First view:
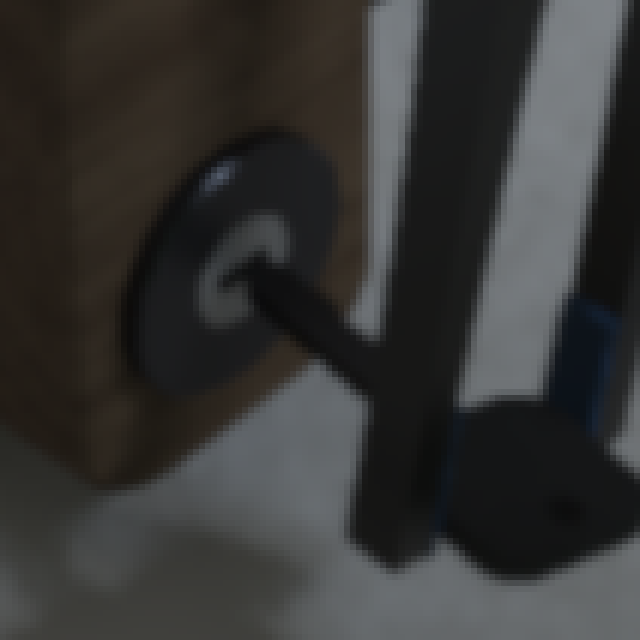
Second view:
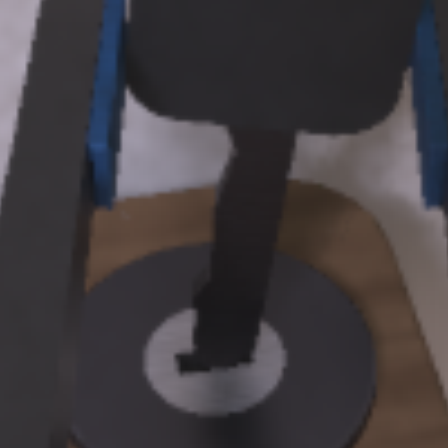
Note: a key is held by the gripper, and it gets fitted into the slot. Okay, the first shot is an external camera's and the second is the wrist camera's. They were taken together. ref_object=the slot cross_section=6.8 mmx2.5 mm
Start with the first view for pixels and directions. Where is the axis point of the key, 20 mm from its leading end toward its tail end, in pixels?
(384, 377)
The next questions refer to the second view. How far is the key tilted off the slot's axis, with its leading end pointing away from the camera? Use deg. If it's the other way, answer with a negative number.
-1
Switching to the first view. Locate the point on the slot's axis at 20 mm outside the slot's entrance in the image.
(394, 366)
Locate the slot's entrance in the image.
(242, 270)
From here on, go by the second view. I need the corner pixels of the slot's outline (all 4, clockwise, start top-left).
(174, 353), (249, 341), (255, 363), (179, 375)
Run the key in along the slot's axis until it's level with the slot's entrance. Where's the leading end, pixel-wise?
(215, 368)
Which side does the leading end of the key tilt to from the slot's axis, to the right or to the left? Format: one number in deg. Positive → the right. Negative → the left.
-7
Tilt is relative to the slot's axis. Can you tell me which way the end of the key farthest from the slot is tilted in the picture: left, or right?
Right
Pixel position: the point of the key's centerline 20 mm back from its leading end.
(242, 198)
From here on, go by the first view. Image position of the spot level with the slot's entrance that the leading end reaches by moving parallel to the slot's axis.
(243, 262)
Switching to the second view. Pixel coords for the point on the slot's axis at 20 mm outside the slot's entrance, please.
(208, 203)
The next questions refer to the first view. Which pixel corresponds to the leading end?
(252, 267)
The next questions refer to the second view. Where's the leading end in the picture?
(215, 359)
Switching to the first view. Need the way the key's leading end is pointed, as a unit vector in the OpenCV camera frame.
[-0.63, -0.51, 0.59]
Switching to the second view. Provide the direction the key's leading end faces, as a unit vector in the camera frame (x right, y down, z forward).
[-0.13, 0.77, 0.62]
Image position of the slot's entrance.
(214, 358)
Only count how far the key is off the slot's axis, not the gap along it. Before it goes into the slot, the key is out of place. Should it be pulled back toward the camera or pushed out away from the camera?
Pushed out
